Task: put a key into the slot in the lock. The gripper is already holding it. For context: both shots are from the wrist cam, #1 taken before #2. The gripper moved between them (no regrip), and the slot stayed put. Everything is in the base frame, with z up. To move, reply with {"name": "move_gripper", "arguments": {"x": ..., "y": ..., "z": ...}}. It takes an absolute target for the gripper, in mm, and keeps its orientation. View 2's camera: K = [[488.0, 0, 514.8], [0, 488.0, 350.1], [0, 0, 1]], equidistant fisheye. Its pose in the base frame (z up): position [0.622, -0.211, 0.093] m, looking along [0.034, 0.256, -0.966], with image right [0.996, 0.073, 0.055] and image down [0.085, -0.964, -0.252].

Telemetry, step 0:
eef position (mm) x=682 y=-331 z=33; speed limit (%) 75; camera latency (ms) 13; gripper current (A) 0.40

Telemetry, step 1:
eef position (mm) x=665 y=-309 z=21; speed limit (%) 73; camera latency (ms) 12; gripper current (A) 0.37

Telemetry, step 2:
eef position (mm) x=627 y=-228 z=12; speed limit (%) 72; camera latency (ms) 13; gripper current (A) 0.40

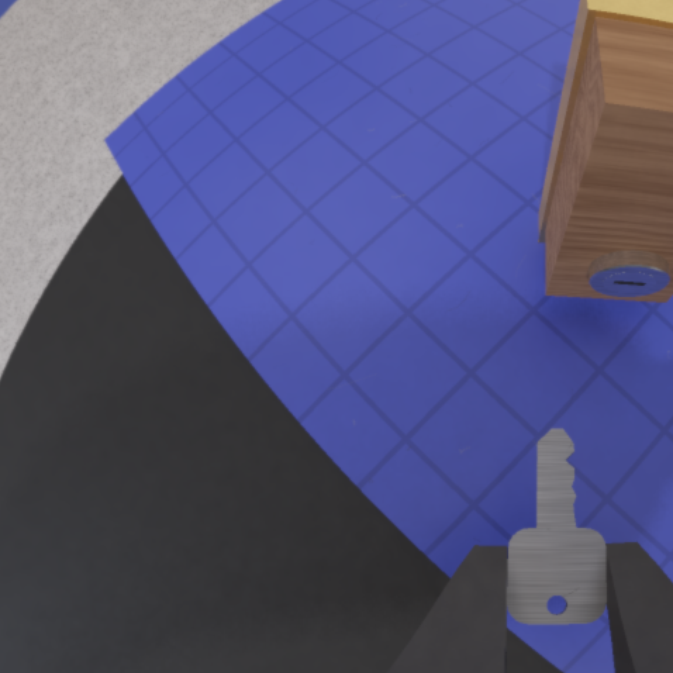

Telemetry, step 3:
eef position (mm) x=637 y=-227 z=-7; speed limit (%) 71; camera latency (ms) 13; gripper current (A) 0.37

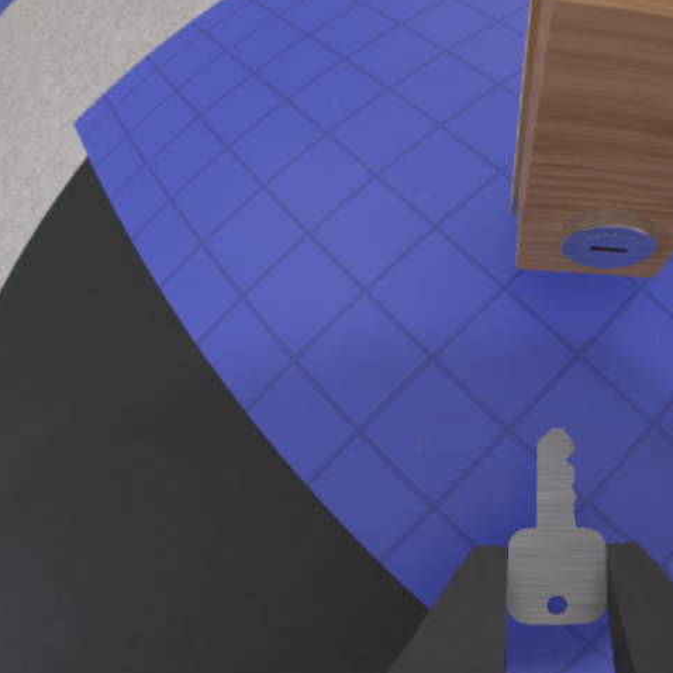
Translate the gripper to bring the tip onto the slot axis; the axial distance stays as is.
{"name": "move_gripper", "arguments": {"x": 648, "y": -227, "z": -1}}

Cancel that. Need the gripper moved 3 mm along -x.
{"name": "move_gripper", "arguments": {"x": 634, "y": -227, "z": -7}}

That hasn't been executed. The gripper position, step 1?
x=665 y=-309 z=21
